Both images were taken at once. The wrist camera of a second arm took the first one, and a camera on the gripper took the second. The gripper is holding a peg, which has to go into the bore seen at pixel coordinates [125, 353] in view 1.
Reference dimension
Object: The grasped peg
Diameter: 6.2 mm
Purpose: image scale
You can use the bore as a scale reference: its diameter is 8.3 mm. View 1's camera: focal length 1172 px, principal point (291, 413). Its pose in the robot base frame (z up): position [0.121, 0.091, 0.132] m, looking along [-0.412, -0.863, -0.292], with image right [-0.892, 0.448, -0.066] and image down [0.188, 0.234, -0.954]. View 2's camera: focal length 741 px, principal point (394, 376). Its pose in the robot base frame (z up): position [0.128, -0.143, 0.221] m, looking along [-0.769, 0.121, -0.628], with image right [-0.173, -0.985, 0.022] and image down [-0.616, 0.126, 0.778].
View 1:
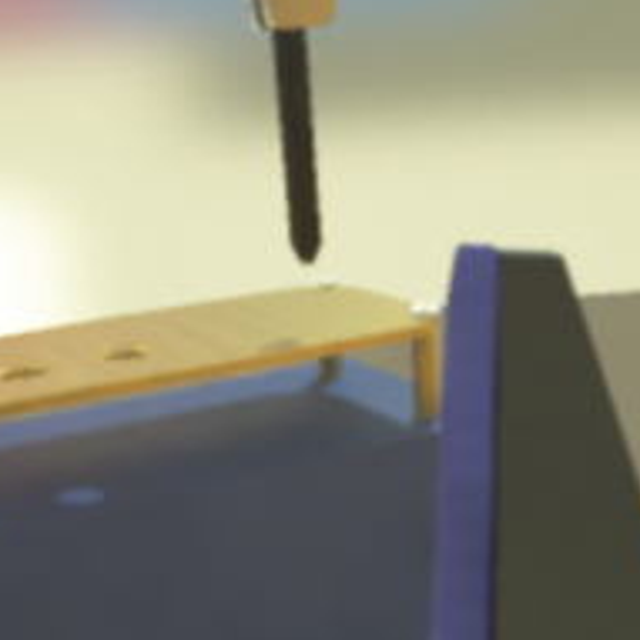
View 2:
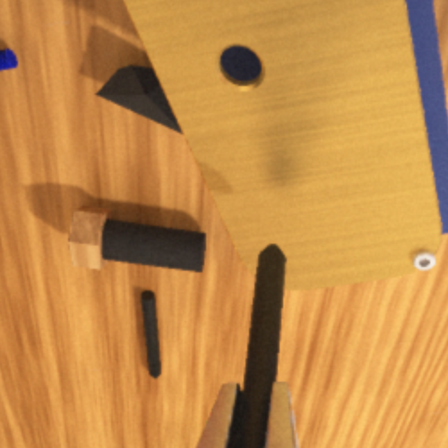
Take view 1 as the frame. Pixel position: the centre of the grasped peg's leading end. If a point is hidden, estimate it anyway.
(307, 264)

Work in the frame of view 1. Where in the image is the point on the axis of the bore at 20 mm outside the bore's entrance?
(112, 241)

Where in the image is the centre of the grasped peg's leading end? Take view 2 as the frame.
(273, 247)

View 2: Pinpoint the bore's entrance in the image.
(240, 68)

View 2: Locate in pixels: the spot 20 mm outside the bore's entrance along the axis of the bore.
(227, 126)

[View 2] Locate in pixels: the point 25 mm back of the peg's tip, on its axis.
(265, 329)

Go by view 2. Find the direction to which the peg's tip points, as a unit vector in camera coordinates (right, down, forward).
[-0.04, -0.77, 0.64]

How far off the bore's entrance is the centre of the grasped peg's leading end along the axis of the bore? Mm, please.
11.6 mm

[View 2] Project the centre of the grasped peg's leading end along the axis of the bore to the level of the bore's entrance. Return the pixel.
(277, 214)

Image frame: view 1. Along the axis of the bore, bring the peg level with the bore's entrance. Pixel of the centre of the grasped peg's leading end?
(311, 325)

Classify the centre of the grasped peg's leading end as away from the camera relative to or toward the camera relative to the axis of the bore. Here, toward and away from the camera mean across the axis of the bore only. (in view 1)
away

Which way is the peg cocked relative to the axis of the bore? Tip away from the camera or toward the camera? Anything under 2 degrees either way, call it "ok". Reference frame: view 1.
ok

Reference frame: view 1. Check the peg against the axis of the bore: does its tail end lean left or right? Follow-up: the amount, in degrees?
left, 1 degree
